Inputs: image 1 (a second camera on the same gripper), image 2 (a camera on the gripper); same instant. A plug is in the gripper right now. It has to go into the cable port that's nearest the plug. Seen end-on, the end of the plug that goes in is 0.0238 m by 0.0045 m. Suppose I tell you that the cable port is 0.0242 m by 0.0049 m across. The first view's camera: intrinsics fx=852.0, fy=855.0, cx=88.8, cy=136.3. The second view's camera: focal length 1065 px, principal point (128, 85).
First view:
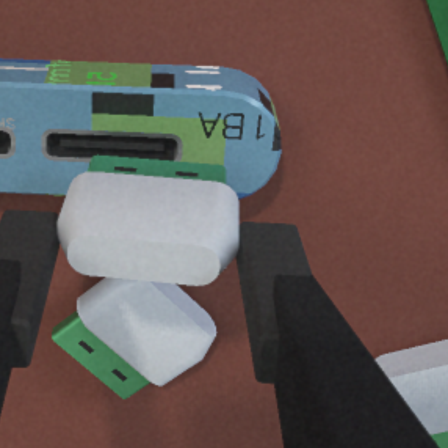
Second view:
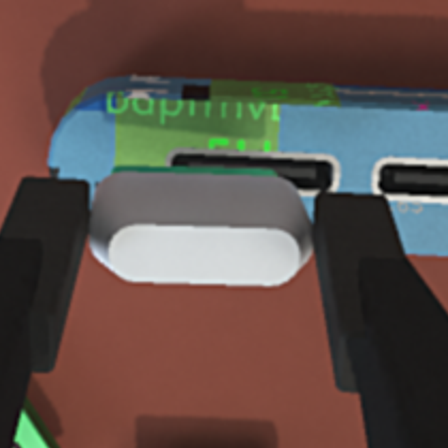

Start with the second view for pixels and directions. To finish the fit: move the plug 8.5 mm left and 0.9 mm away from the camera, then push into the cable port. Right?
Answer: Not yet. That move goes the wrong way. Tilt the plug's rear end 4 degrees left, pivoting on its leading end. Shift the plug 8.5 mm right and 0.9 mm away from the camera. Then slide it straight in.
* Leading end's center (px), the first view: (157, 170)
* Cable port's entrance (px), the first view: (111, 147)
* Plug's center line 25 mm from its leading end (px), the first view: (144, 251)
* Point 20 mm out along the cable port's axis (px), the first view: (103, 205)
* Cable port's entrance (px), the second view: (251, 172)
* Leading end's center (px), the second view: (193, 181)
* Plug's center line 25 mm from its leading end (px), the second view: (203, 247)
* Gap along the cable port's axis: 7.1 mm
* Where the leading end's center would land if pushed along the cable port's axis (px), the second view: (194, 166)
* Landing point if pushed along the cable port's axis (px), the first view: (158, 151)

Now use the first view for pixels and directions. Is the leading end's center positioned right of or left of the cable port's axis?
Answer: Right

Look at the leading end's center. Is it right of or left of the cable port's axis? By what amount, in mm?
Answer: Right, 8.6 mm
